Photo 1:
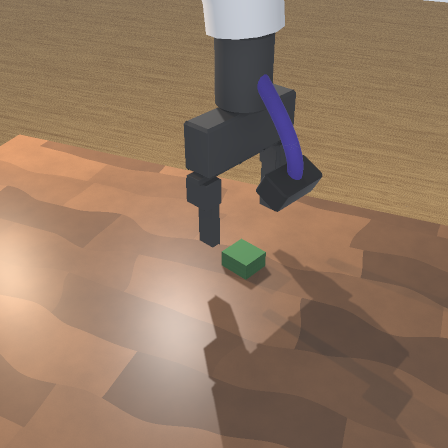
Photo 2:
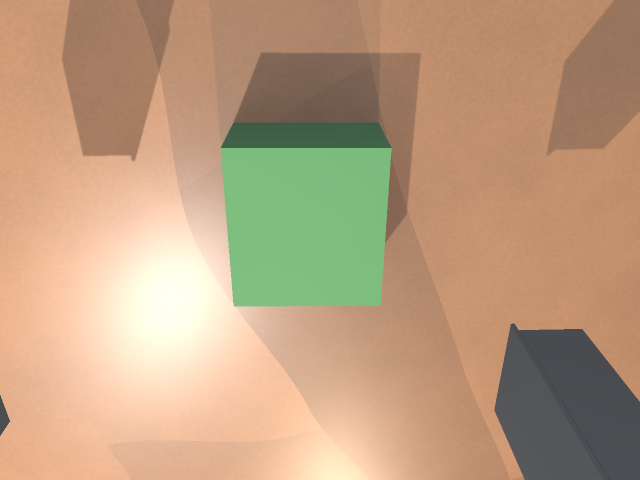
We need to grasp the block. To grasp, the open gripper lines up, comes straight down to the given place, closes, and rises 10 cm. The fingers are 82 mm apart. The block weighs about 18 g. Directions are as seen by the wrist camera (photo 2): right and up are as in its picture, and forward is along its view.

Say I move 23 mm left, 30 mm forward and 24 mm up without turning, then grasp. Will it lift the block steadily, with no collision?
No
